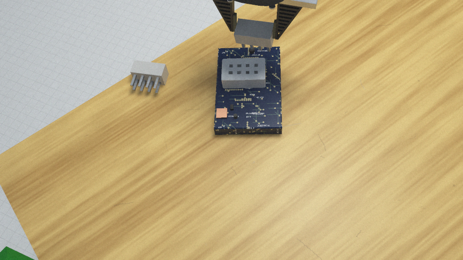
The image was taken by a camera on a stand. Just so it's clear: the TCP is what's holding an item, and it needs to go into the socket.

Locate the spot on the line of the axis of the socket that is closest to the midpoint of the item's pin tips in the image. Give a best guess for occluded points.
(242, 58)
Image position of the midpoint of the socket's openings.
(243, 68)
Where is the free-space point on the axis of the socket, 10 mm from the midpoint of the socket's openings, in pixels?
(242, 62)
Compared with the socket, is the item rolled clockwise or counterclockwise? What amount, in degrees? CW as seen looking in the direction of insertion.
clockwise, 13 deg
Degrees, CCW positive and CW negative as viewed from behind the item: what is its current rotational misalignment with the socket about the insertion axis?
-13°
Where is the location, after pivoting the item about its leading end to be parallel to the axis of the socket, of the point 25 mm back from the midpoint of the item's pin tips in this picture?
(256, 27)
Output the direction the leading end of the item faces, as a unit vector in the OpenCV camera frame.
[0.15, 0.34, 0.93]
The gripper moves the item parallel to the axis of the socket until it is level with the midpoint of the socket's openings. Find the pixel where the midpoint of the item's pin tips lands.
(257, 55)
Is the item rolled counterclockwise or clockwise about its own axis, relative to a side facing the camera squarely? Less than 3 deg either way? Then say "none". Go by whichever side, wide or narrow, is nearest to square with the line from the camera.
clockwise
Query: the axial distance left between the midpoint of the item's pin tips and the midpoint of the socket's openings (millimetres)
16 mm
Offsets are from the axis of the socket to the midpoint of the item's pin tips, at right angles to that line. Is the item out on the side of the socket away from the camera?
Yes
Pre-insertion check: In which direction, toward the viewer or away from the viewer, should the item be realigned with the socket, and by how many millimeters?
Toward the viewer, 15 mm
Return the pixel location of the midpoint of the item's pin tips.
(257, 45)
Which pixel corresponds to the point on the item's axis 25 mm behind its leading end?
(254, 30)
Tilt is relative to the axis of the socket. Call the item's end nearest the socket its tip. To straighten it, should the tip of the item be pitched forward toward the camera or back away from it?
The tip should be pitched forward toward the camera.
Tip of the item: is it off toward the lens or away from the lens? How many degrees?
Away from the lens, 8°
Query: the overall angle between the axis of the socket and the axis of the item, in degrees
9 deg
